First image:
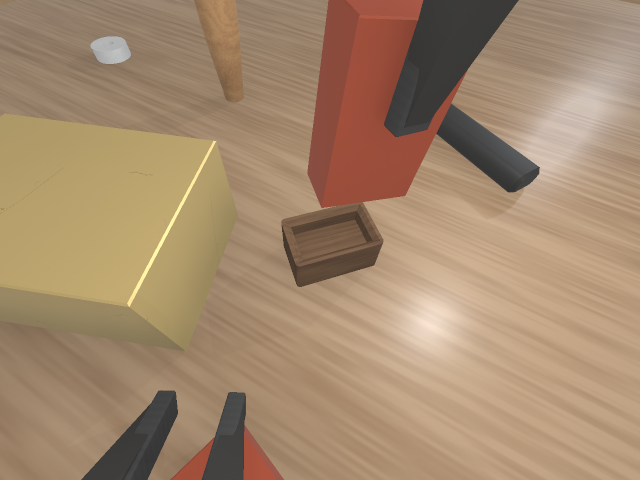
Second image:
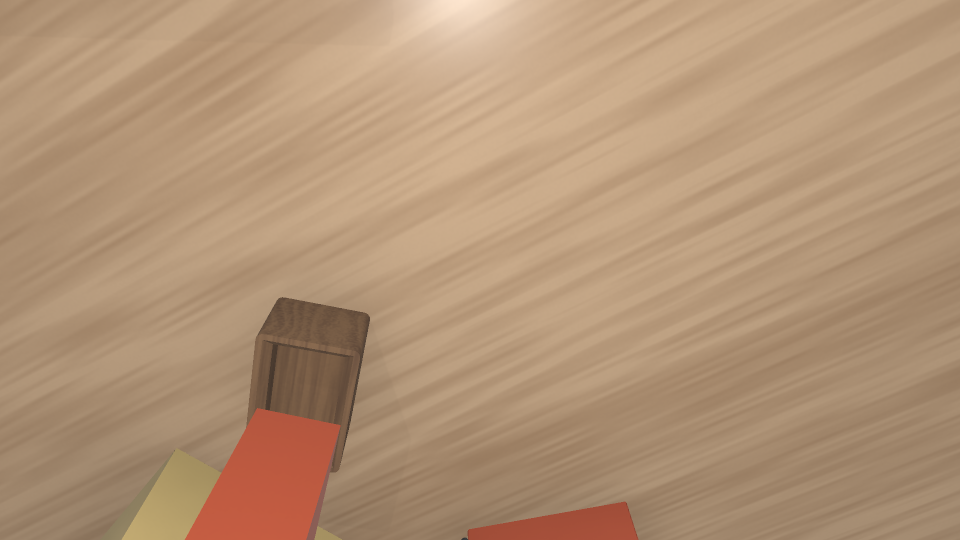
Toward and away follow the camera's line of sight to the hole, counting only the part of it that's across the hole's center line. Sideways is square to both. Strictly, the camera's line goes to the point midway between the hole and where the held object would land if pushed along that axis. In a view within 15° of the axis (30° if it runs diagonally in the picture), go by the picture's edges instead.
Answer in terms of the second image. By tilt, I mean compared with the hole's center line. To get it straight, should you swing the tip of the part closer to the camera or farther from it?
closer
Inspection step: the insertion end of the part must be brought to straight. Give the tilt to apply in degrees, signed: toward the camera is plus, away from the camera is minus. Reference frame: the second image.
5°
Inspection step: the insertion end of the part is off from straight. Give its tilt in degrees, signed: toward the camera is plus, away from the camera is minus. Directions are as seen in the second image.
-5°
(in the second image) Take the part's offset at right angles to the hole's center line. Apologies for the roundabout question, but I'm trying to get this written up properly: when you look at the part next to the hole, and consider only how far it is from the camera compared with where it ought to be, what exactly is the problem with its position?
It's too close to the camera
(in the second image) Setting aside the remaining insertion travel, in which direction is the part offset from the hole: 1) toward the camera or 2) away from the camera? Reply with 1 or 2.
1
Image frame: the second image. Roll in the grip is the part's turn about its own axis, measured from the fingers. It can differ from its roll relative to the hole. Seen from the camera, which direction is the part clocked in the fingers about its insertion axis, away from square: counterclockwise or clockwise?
clockwise
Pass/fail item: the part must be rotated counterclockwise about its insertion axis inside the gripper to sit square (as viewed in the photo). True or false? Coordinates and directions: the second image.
True
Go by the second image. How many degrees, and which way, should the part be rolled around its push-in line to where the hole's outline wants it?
2° counterclockwise.
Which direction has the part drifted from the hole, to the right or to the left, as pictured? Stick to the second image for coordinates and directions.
It has drifted to the right.
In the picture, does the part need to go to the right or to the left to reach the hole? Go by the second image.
It needs to go to the left.
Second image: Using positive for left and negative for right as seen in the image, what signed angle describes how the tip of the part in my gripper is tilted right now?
-2°
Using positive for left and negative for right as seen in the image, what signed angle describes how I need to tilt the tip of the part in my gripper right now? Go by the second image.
2°
